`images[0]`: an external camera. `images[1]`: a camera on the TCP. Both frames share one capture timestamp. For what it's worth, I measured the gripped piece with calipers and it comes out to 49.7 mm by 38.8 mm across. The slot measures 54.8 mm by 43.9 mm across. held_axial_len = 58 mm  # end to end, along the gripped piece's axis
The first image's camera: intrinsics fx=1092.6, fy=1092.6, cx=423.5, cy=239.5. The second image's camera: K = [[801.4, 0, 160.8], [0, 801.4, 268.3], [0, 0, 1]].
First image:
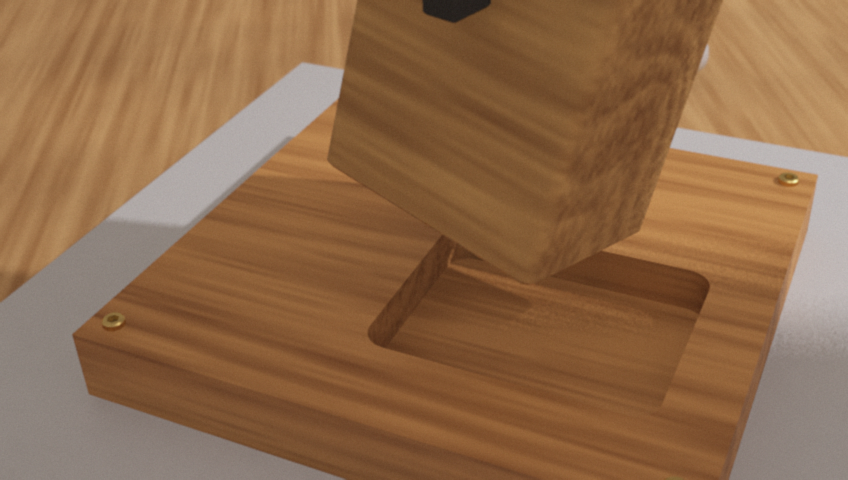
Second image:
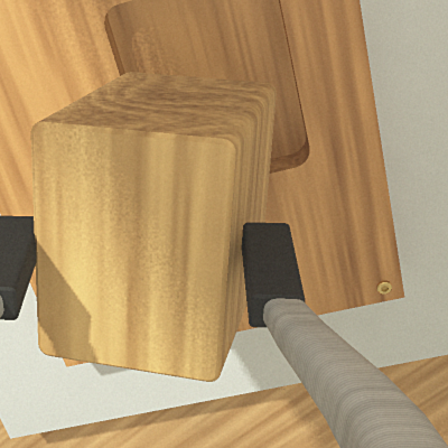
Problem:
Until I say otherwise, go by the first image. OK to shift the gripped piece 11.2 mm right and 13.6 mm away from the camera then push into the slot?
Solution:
Not yet. That move goes the wrong way. Swing the gripped piece's rear end 14° left and 5° toward the camera, pivoting on its leading end. Roll it 16° counterclockwise, as seen from its rear end. Move the gripped piece 11.2 mm right and 13.6 mm toward the camera. Then push it straight in.
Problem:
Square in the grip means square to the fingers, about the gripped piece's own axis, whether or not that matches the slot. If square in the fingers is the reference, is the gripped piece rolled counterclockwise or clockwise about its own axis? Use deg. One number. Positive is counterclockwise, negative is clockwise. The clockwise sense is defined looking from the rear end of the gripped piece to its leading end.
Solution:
-1
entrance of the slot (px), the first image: [541, 307]
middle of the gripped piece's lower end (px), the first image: [483, 197]
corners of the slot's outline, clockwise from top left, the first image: [455, 218], [715, 275], [654, 422], [357, 340]
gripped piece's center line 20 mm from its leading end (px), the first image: [509, 102]
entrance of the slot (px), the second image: [210, 90]
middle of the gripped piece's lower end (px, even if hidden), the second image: [193, 174]
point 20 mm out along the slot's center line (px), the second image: [212, 117]
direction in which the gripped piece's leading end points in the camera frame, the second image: [0.25, -0.38, 0.89]
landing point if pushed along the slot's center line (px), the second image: [193, 150]
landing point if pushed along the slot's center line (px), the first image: [484, 264]
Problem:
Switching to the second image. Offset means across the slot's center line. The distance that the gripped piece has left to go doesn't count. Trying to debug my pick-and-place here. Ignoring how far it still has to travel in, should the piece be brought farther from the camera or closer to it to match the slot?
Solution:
Closer
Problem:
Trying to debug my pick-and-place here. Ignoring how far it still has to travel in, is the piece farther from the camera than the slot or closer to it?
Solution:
Farther
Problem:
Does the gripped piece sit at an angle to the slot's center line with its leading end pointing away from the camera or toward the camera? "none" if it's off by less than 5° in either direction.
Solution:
away
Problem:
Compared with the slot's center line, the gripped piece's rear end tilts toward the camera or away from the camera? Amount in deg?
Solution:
9° toward
